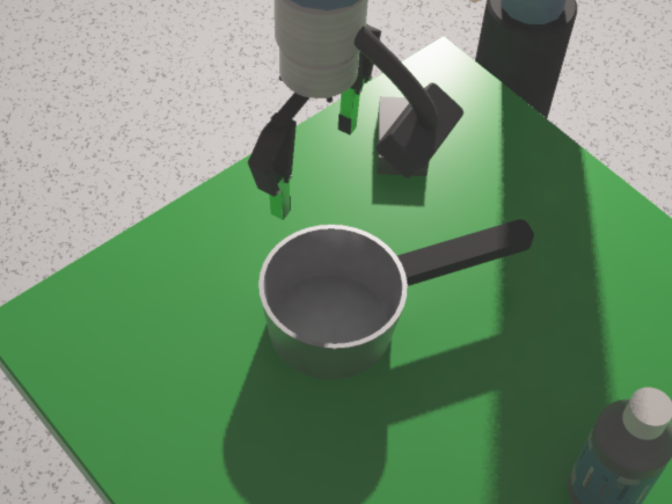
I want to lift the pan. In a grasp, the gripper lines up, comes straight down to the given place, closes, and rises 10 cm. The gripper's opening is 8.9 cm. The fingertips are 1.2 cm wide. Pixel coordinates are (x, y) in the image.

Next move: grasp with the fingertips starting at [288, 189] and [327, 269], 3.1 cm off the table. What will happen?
It's held firmly, and lifts cleanly.
